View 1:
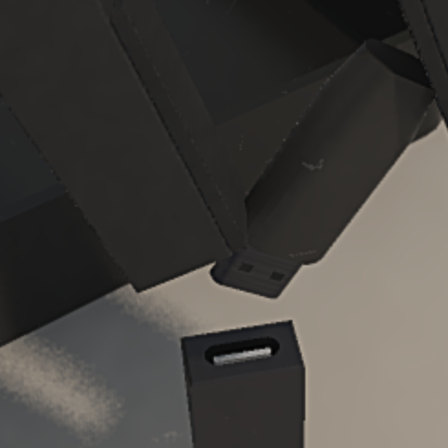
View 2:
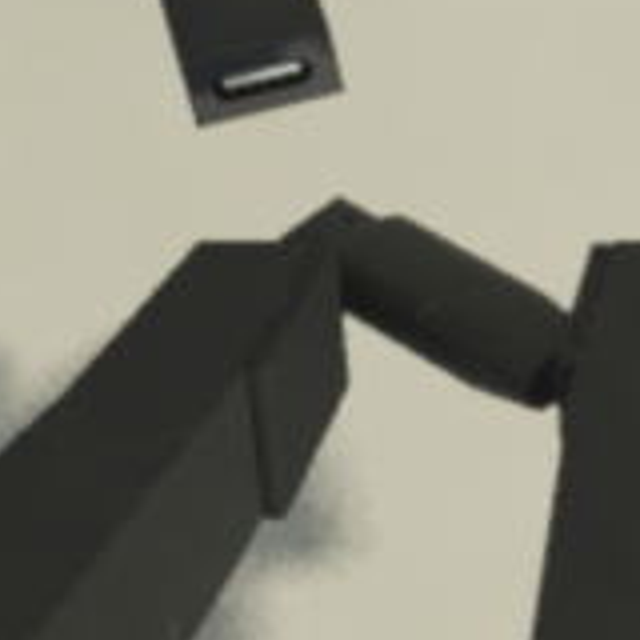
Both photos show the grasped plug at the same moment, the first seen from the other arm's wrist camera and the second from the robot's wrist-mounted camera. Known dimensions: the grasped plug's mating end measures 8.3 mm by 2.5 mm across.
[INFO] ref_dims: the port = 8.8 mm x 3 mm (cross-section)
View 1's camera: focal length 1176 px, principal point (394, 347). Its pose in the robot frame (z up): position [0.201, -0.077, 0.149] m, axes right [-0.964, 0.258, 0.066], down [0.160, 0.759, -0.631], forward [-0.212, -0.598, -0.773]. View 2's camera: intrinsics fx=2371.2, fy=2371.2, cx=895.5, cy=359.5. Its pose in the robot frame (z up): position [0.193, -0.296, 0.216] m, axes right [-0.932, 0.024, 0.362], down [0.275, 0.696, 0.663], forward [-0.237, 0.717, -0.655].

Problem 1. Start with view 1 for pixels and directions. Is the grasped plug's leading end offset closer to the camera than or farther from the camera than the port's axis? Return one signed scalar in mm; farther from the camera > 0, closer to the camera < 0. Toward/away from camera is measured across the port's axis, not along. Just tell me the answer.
-4

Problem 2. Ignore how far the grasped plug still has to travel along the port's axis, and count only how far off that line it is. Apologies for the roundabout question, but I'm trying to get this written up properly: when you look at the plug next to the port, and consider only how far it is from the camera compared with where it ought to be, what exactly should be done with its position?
Move it farther from the camera

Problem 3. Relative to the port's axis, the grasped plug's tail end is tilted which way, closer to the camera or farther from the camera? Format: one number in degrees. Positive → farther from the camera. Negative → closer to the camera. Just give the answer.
6

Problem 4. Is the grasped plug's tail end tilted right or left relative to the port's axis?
Right

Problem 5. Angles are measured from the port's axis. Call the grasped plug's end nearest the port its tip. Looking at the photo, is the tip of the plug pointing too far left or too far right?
It's pointing too far left.

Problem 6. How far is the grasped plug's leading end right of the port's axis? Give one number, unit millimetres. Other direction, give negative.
1

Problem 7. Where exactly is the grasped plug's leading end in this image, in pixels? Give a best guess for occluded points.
(243, 285)

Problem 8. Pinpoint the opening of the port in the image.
(242, 350)

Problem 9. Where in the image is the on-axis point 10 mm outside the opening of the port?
(239, 293)

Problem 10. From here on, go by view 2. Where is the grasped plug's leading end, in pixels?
(308, 226)

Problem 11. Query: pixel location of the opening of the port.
(263, 80)

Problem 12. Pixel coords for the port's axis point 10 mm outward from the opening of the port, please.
(285, 148)

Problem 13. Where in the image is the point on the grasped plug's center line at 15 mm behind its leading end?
(431, 296)

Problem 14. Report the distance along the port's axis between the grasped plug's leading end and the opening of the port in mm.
16 mm

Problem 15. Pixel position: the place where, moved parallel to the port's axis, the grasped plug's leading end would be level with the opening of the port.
(273, 115)

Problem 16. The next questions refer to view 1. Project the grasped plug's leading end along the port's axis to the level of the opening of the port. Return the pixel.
(248, 378)
